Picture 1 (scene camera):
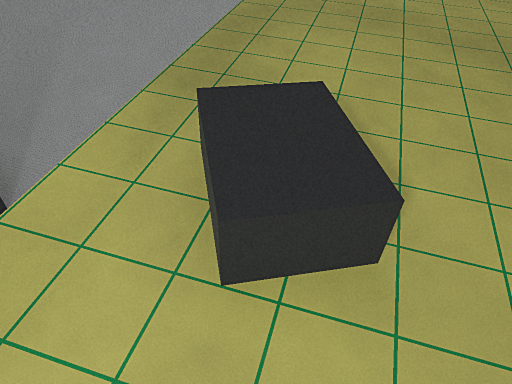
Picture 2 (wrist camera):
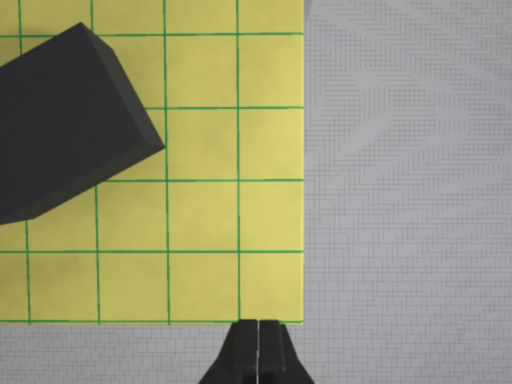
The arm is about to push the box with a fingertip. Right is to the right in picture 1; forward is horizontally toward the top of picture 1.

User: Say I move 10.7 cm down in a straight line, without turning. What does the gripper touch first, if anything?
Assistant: Nothing
